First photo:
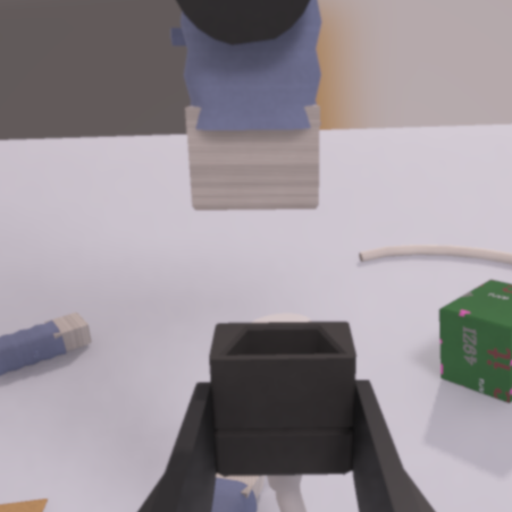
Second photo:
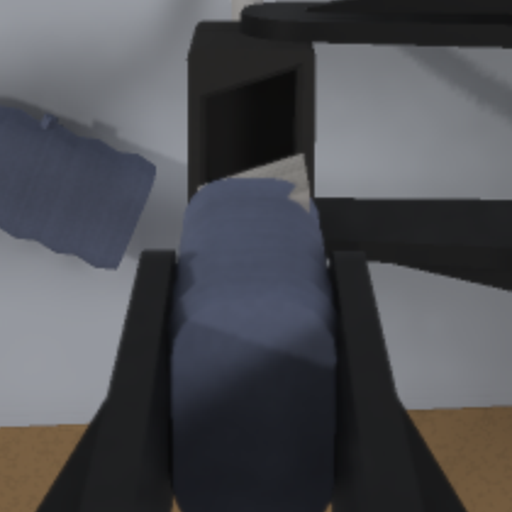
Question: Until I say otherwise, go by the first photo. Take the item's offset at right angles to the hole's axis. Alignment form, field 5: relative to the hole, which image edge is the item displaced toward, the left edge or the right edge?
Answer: Left edge
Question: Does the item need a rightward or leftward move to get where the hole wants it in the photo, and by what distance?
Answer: Rightward, 3.8 mm
